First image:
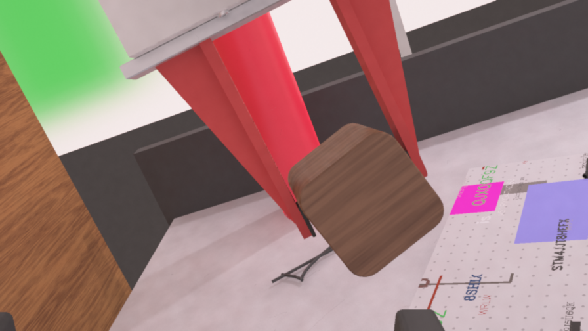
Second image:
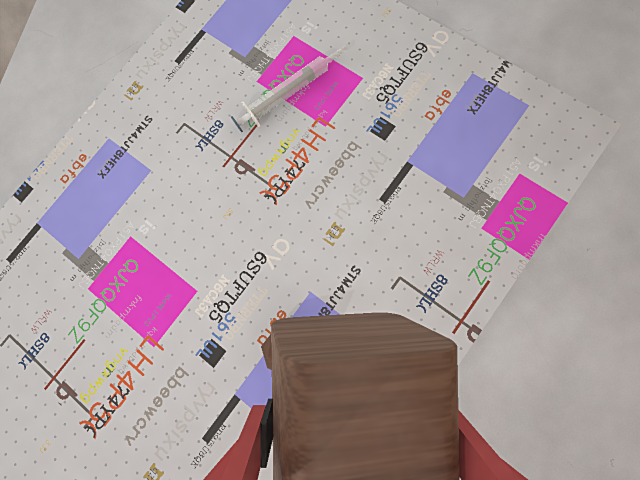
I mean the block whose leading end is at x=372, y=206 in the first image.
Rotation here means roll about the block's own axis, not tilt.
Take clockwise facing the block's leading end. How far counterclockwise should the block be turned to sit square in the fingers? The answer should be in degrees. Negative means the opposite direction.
-11
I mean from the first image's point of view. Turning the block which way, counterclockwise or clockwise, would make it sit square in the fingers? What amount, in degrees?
clockwise, 11°
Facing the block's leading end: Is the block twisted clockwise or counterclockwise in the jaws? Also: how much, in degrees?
counterclockwise, 11°
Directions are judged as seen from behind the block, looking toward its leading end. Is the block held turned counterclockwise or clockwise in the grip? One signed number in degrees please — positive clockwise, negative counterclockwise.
+11
